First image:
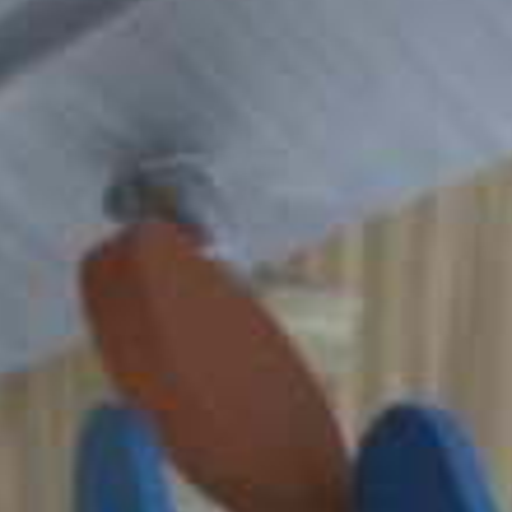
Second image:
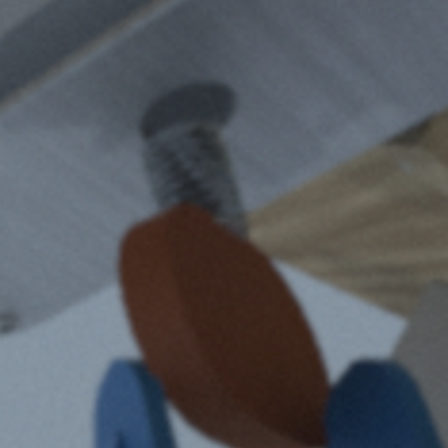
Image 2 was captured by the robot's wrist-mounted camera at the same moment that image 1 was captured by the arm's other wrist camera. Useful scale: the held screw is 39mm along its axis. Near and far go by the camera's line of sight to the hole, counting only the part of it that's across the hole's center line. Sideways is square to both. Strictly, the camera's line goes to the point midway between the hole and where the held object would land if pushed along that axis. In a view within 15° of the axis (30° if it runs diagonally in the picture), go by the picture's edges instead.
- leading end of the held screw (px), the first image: (168, 186)
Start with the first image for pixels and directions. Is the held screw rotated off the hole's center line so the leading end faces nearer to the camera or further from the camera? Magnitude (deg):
5.2° further
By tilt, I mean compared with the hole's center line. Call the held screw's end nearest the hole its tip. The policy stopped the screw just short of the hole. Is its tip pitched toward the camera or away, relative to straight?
Its tip is pitched away from the camera.
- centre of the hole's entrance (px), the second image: (188, 115)
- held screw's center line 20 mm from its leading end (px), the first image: (209, 331)
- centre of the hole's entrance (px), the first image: (155, 199)
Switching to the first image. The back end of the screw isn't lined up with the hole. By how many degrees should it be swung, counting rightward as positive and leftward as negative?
-4.0°
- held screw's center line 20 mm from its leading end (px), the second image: (218, 287)
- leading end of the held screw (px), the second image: (181, 143)
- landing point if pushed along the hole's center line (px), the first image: (166, 177)
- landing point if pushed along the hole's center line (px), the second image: (178, 135)
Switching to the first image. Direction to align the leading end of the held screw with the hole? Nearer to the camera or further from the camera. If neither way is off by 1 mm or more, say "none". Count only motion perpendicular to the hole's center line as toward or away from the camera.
further
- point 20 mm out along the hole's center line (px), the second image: (238, 248)
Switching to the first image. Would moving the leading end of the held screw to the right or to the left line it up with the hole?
left
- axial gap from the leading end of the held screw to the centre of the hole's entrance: 1 mm
